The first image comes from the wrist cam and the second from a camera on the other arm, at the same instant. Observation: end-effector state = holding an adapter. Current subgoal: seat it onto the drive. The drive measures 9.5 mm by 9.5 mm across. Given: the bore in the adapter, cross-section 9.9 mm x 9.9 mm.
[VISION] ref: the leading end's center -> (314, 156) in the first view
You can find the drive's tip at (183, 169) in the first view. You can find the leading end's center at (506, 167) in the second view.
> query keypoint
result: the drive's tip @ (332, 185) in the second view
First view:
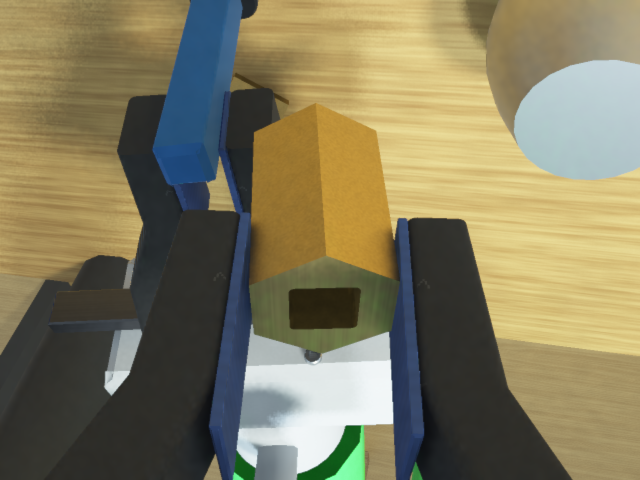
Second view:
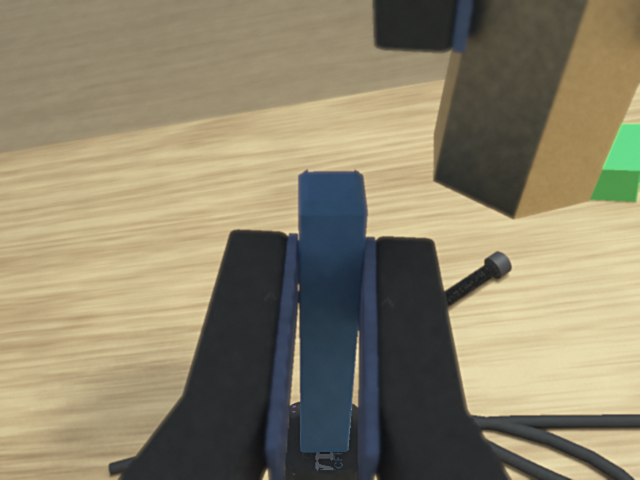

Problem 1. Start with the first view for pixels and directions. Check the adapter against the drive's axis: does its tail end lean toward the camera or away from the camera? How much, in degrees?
1 degree toward
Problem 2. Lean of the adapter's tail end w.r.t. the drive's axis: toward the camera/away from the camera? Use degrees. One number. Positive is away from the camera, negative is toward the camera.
-1
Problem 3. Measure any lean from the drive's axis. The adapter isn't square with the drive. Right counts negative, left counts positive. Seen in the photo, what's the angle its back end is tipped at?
-3°
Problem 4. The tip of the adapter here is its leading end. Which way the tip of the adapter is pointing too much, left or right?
It points too much to the left.
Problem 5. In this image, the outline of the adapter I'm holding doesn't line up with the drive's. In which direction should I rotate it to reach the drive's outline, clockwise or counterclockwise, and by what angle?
Counterclockwise, 9°.
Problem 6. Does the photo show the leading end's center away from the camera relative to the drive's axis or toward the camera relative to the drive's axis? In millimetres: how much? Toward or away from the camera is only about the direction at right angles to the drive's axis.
8.7 mm toward
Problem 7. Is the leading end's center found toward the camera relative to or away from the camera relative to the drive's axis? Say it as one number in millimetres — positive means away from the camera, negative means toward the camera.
-8.7
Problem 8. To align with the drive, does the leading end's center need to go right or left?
Left
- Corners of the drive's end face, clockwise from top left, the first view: (155, 155), (198, 151), (210, 182), (169, 187)
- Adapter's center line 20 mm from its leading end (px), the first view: (320, 243)
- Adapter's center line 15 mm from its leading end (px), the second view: (536, 69)
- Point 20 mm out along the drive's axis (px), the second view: (336, 51)
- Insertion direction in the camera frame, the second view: [-0.01, 0.75, 0.66]
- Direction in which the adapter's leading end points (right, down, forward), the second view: [-0.06, 0.75, 0.66]
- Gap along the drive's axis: 1.9 mm
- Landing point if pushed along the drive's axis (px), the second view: (503, 178)
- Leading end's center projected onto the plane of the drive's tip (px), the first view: (314, 149)
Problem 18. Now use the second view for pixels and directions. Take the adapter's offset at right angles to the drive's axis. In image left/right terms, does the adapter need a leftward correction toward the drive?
Yes
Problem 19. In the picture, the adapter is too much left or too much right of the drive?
Too much right
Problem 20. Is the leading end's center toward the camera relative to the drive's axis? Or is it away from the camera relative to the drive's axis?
Away
